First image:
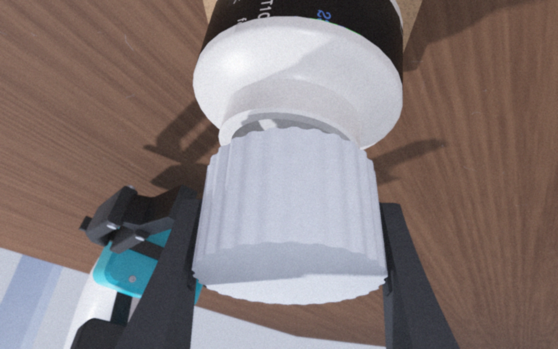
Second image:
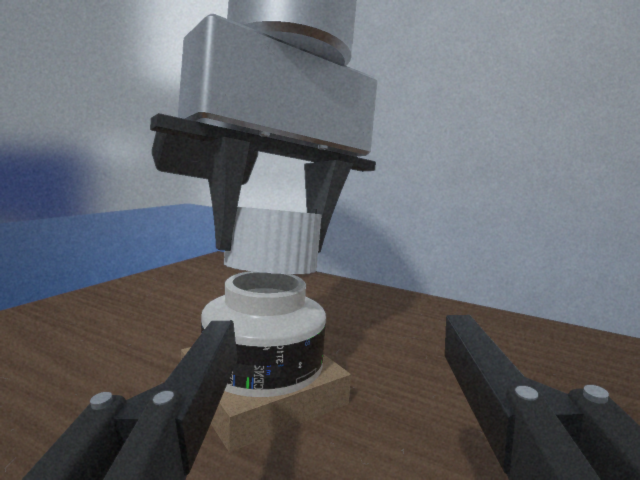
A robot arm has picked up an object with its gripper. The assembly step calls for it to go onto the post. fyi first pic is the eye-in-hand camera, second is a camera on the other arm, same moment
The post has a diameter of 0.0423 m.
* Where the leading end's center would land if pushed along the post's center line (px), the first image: x=294, y=154
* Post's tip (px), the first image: x=287, y=152
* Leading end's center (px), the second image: x=270, y=266
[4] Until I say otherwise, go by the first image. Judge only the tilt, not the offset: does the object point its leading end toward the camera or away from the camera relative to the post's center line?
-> Away
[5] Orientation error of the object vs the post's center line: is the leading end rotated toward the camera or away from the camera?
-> Away
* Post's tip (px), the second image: x=266, y=281
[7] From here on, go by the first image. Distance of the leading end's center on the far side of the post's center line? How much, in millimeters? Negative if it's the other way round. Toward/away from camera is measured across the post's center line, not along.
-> 1
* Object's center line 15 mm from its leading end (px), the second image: x=273, y=238
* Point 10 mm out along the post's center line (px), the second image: x=266, y=263
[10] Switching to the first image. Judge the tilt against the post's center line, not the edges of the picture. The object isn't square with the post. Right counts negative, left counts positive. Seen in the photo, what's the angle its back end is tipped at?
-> -6.2°
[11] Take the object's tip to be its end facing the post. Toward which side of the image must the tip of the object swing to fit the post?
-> Right
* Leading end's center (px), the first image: x=290, y=179
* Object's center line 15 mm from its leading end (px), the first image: x=289, y=226
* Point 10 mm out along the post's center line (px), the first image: x=283, y=182
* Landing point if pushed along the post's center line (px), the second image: x=270, y=281
